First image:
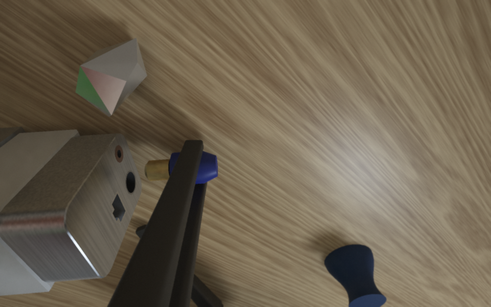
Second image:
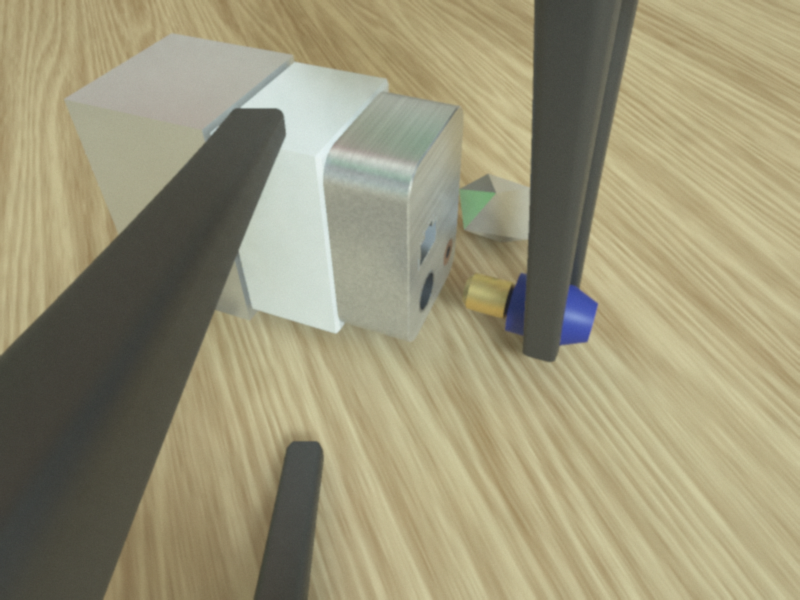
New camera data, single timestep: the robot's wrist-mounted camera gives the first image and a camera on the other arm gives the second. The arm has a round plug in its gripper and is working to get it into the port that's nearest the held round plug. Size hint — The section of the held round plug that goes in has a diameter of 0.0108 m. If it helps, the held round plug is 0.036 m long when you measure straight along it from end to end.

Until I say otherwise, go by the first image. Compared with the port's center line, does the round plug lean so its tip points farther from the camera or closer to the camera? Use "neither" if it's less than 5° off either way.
neither
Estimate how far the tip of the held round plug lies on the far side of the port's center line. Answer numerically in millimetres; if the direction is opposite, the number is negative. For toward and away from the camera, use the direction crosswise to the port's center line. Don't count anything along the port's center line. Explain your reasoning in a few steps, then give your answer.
The first image: tip at (147, 170), port at (130, 182)
The second image: tip at (466, 289), port at (426, 291)
Let g be the gap along the axis, d the offset away from the first image's camera, and s the offset downward in the first image
s ≈ -5.4 mm
In the first image it looks 8.0 mm out along the axis: 0.92 g + 0.4 d + 0.01 s = 8.0
In the second image it looks -3.6 mm across the axis (down is positive): 0.99 d + 0.12 s = -3.6
Solving: g = 10.1 mm, d = -3.0 mm
=> -3.0
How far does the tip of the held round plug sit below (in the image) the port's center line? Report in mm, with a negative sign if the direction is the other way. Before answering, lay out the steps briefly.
Tip at (147, 170), port at (130, 182)
Gap along the axis ≈ 10.0 mm
Pushed straight in, it lands at (127, 172)
Its miss has a component of 10.3 px up in the image
Scale that way ≈ 1.91 px/mm
Offset = 10.3 / 1.91 = 5.4 mm
=> -5.4
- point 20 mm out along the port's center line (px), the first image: (168, 179)
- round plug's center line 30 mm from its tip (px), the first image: (204, 166)
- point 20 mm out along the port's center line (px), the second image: (494, 309)
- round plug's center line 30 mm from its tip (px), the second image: (570, 316)
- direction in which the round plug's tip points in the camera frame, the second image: [-0.93, -0.26, 0.26]
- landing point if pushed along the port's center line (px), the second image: (433, 280)
